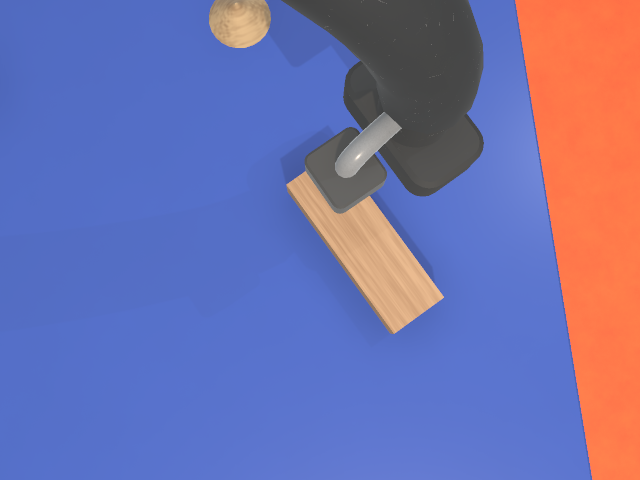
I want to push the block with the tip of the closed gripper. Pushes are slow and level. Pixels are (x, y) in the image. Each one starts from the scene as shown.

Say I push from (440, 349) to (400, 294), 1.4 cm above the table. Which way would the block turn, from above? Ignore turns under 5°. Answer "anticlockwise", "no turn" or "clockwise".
no turn

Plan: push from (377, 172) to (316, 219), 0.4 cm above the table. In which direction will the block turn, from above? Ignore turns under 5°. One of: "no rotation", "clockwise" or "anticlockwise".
anticlockwise

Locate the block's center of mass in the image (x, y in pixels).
(363, 242)

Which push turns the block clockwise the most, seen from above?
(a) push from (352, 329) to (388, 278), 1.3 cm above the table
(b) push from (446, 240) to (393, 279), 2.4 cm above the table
(b)

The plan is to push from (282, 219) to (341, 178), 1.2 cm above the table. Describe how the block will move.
It slides, and turns clockwise by about 30° (seen from above).

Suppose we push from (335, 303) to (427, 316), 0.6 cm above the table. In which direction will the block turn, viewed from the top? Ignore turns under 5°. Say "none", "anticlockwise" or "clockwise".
anticlockwise

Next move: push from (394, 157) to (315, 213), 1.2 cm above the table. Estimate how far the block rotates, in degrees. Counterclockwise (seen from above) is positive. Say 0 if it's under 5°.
29
